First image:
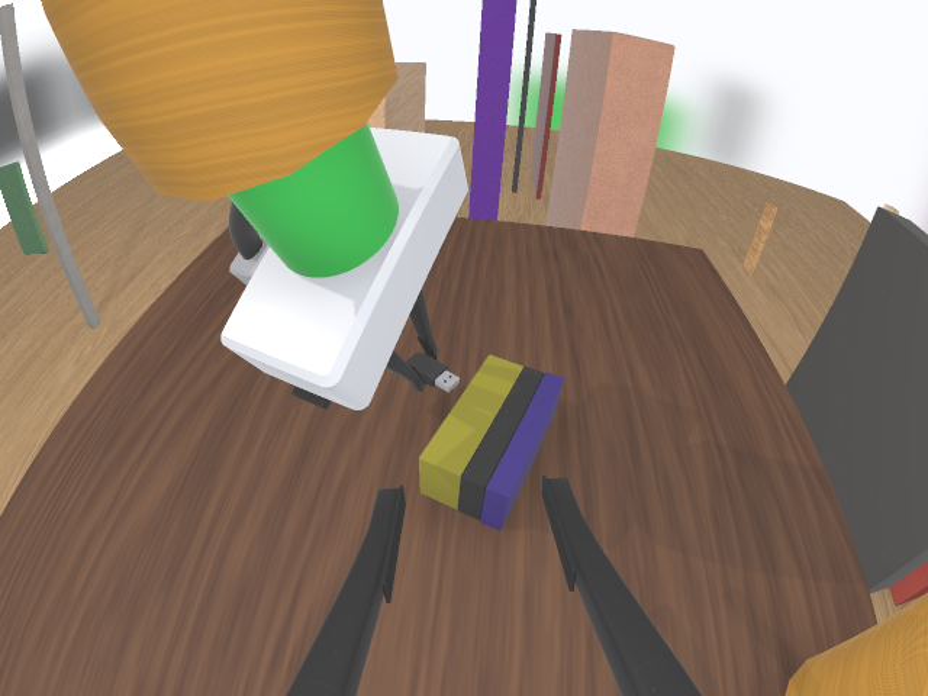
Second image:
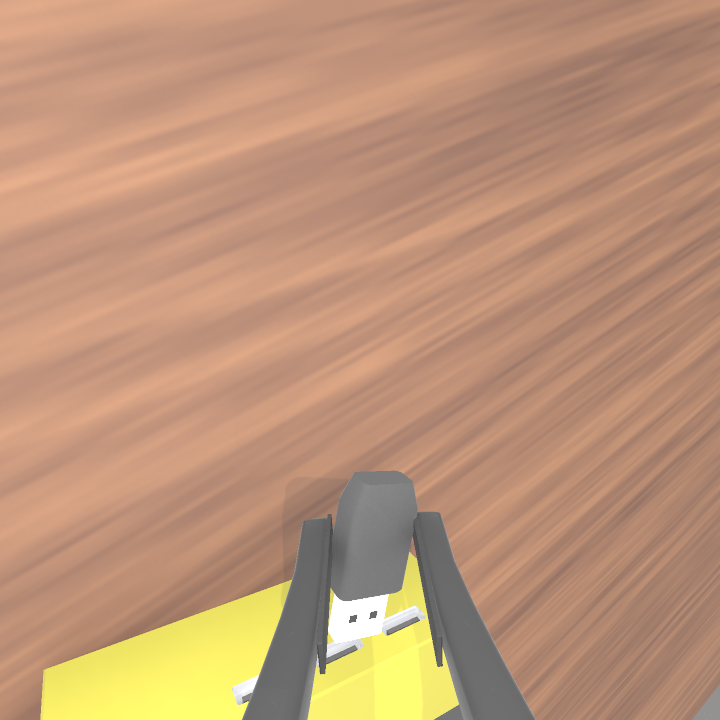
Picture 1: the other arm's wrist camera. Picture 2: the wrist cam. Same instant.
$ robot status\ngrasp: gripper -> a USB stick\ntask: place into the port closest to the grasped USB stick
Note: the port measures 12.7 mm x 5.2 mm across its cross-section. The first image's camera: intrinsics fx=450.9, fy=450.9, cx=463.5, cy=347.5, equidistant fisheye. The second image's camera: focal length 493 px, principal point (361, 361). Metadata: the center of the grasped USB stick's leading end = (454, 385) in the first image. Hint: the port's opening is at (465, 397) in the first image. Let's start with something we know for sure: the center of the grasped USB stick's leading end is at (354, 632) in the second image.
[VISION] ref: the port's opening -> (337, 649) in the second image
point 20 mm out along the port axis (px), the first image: (438, 387)
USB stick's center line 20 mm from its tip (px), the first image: (431, 371)
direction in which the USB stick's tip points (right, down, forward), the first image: [0.79, 0.43, -0.44]
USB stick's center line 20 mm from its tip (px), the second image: (369, 552)
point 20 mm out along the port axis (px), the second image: (335, 579)
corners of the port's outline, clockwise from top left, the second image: (308, 652), (354, 632), (365, 646), (318, 668)
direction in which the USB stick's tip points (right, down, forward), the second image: [-0.17, 0.98, 0.14]
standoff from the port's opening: 8.9 mm
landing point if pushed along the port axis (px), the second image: (354, 664)
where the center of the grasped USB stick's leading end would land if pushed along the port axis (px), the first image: (466, 390)
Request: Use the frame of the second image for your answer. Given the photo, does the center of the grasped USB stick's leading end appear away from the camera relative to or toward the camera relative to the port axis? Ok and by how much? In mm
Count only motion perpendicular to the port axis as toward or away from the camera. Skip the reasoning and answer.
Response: 4.5 mm toward
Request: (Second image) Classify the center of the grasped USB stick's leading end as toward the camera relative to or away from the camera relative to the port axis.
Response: toward
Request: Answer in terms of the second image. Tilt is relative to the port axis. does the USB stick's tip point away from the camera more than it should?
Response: no
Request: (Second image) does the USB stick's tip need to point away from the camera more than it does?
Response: yes
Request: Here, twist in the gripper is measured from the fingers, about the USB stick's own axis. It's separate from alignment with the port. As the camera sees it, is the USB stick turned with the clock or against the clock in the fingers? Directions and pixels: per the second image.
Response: against
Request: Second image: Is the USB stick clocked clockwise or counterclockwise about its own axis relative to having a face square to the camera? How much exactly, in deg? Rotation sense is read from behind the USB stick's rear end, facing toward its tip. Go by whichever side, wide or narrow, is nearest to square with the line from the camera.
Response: 35° counterclockwise
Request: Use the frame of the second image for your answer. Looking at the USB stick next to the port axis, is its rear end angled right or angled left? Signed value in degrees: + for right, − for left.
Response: 10
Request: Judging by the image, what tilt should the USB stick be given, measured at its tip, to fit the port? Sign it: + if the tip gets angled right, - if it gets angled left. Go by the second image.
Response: 10°
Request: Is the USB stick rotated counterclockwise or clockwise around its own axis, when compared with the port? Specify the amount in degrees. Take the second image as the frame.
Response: 2° clockwise
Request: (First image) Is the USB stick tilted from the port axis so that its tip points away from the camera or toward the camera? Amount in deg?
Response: 8° toward
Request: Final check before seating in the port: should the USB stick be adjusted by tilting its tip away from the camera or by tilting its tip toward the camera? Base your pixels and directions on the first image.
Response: It should be adjusted by tilting its tip 8° away from the camera.
